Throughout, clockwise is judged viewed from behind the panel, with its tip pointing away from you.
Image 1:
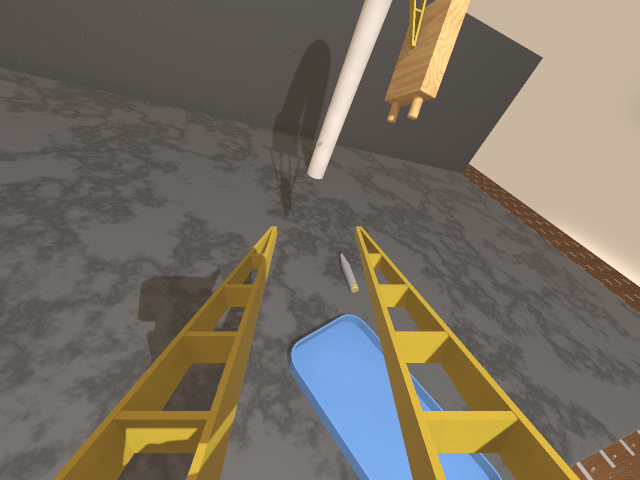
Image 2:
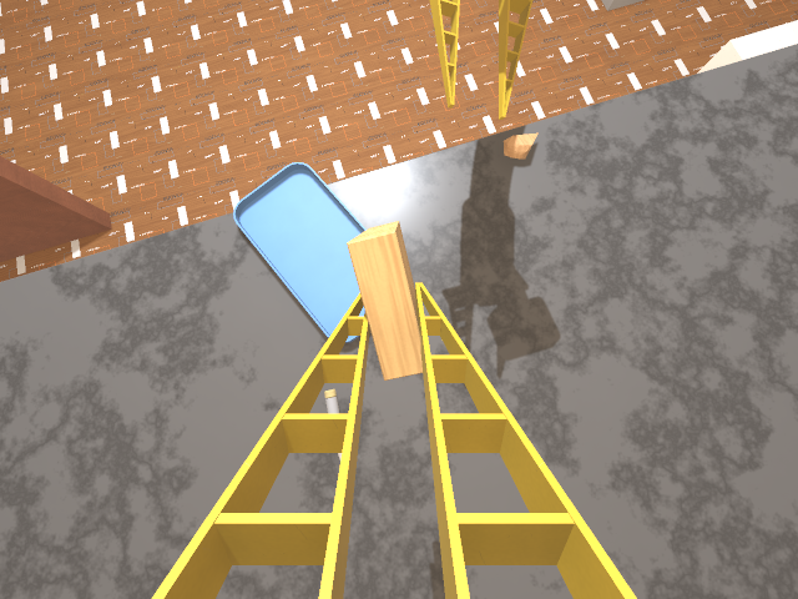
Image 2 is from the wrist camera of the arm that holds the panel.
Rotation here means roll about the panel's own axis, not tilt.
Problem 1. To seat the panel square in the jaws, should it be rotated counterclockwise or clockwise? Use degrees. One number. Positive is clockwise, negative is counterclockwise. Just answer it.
14
